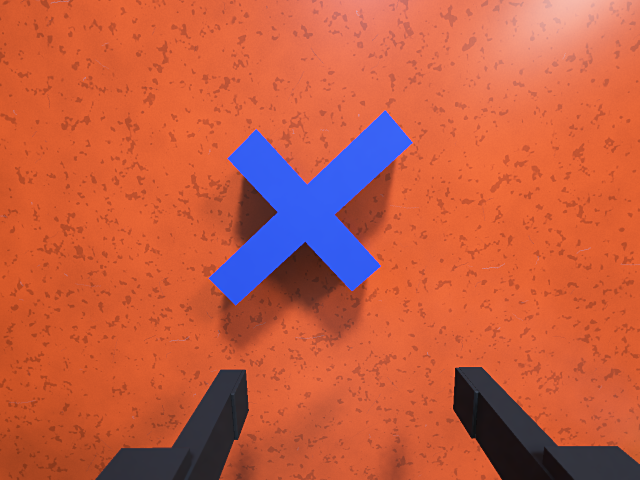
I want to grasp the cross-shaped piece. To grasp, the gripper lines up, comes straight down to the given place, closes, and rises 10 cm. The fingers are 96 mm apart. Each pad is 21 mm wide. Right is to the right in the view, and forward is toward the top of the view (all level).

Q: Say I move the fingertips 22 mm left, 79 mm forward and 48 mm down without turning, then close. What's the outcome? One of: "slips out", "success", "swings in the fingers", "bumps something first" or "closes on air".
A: success

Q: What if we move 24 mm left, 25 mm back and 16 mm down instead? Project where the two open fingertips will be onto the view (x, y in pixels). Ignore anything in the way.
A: (214, 409) and (389, 408)

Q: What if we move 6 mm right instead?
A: (261, 390) and (467, 388)

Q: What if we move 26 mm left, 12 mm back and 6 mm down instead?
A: (200, 401) and (392, 400)

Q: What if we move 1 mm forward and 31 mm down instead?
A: (263, 349) and (426, 347)
